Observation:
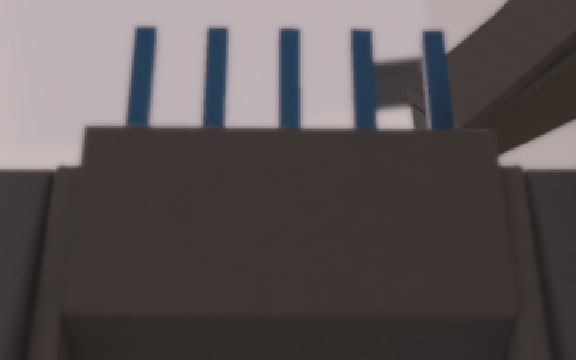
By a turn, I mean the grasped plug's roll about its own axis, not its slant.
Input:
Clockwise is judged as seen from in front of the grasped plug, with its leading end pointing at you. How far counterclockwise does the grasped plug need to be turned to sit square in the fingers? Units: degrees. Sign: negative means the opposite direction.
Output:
-1
